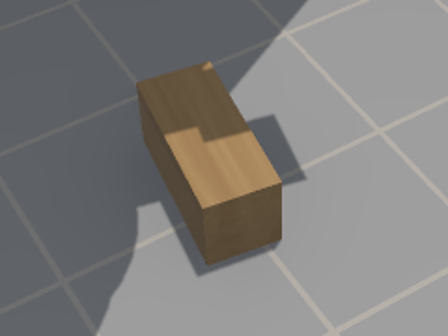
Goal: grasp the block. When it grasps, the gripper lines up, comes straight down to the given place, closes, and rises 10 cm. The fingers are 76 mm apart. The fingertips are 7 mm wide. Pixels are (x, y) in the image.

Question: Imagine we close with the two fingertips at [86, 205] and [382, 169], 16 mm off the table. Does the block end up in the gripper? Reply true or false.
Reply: true
